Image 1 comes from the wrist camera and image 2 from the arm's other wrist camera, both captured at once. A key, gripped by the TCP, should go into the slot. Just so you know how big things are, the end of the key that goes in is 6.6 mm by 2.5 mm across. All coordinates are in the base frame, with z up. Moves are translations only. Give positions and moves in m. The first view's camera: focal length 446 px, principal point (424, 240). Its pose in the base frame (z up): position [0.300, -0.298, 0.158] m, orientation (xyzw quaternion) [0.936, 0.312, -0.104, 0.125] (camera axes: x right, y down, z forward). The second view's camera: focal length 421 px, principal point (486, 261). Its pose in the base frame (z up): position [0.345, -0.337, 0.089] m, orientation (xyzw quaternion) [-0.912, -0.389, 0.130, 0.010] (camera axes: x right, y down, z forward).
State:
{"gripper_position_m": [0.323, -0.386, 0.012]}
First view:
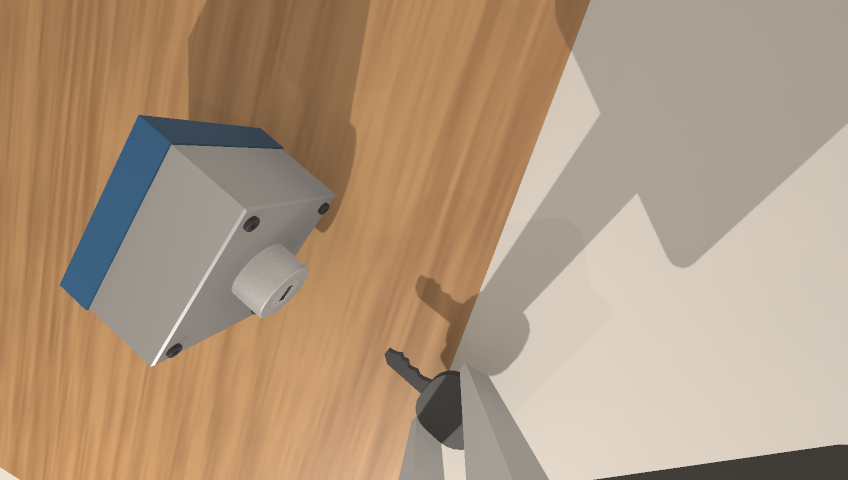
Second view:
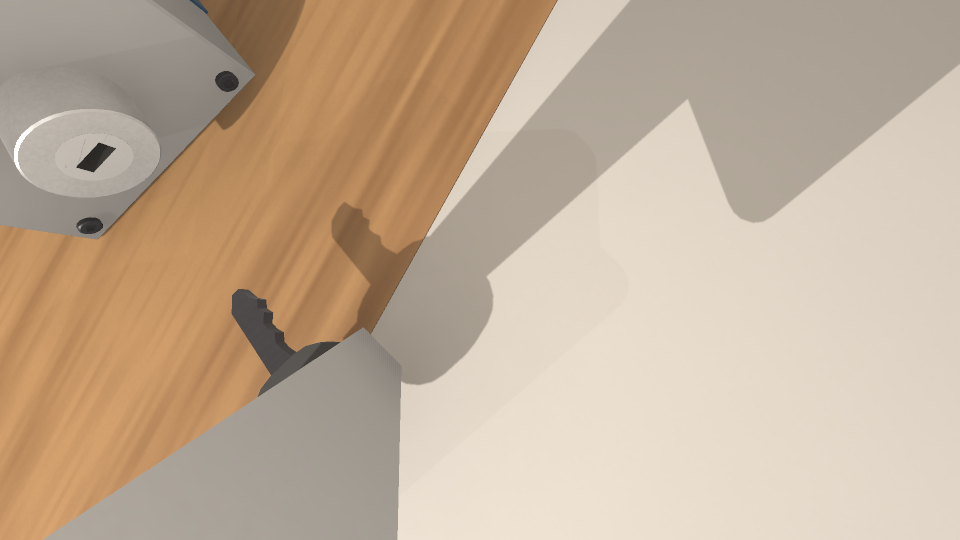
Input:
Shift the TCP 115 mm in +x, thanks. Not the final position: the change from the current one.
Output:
[0.115, 0.000, 0.000]
